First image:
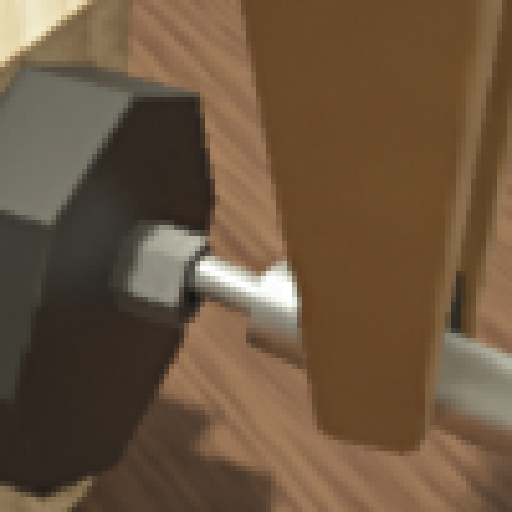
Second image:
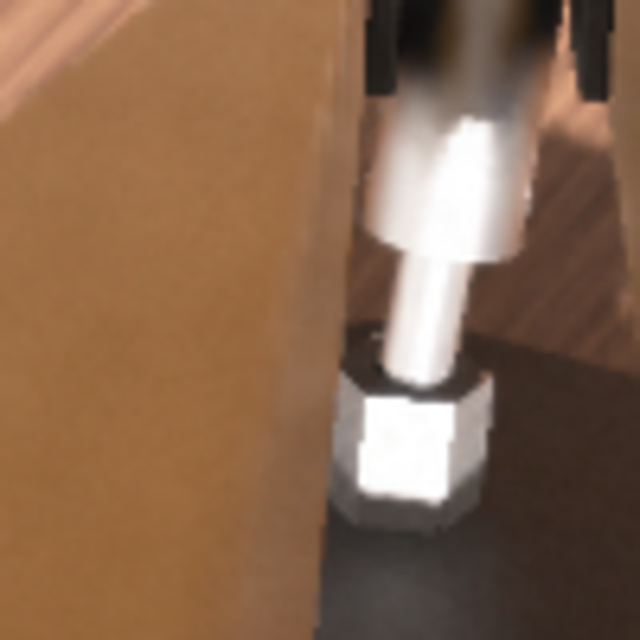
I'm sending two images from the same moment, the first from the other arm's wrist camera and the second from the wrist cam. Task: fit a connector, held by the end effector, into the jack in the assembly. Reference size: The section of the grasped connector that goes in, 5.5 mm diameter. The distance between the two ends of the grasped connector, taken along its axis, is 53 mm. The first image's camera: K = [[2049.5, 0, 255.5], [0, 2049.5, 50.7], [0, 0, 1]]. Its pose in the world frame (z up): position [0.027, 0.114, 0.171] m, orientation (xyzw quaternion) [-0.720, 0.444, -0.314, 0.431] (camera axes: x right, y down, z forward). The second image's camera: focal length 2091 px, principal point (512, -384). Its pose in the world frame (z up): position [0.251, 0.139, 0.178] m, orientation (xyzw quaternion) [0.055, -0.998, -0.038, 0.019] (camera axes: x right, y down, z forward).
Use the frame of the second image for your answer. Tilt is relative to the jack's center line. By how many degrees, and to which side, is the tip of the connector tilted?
4° to the left
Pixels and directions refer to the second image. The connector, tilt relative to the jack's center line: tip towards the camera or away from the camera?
towards
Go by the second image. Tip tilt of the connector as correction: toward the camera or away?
As correction, the tip should be tilted 5° away from the camera.
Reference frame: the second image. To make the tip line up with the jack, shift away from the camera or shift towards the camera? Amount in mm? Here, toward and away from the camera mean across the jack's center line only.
2.0 mm away
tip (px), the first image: (198, 273)
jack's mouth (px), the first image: (195, 284)
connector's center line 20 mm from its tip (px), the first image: (328, 329)
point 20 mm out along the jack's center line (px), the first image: (330, 325)
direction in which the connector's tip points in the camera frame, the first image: [-0.87, -0.33, 0.37]
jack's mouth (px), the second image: (411, 369)
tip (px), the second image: (413, 376)
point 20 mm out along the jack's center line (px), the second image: (440, 116)
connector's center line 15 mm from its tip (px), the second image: (450, 181)
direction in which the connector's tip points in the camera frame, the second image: [-0.18, 0.98, -0.01]
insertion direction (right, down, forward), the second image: [-0.11, 0.99, 0.07]
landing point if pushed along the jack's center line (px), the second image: (413, 381)
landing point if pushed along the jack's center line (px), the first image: (196, 272)
